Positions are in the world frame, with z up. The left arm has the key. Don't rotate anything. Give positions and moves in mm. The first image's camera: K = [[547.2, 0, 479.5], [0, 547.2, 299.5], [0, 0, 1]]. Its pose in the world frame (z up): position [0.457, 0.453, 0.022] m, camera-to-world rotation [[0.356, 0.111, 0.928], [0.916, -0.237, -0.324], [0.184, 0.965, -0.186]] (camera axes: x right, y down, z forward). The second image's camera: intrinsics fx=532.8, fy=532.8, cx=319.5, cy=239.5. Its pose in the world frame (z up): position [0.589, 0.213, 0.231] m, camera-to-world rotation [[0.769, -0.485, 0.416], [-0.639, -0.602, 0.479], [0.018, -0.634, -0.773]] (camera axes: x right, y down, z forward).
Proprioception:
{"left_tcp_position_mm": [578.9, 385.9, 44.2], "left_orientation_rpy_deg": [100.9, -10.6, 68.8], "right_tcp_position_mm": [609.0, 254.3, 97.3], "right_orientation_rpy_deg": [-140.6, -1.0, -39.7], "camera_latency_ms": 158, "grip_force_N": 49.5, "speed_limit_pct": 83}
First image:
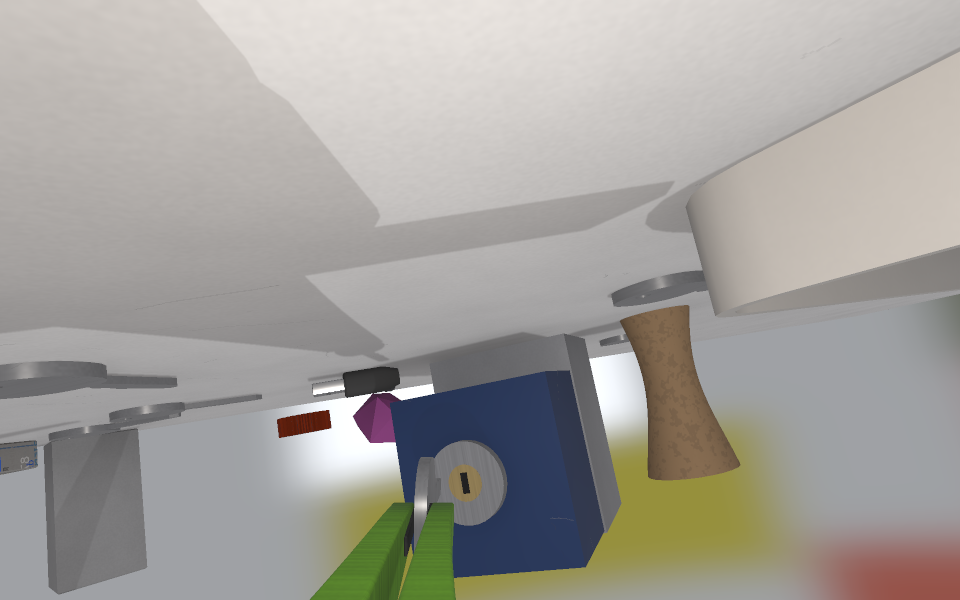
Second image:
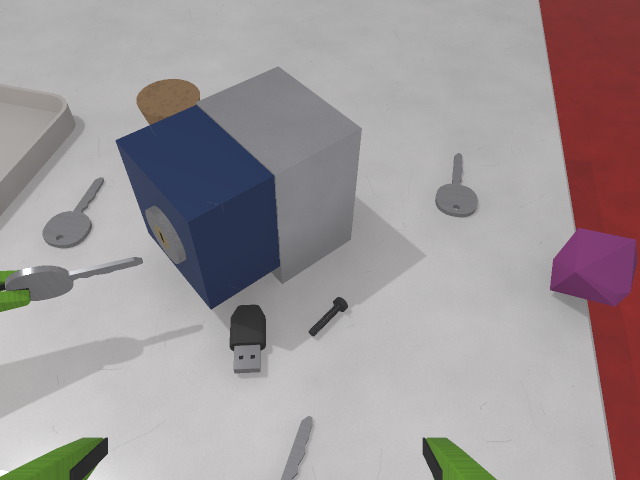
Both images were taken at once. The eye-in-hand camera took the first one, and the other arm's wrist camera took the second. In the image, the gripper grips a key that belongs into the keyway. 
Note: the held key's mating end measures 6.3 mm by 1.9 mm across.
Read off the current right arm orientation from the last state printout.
[-140.6, -1.0, -39.7]

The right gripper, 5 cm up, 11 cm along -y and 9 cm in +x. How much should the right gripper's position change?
[90.0, -110.0, 50.0]
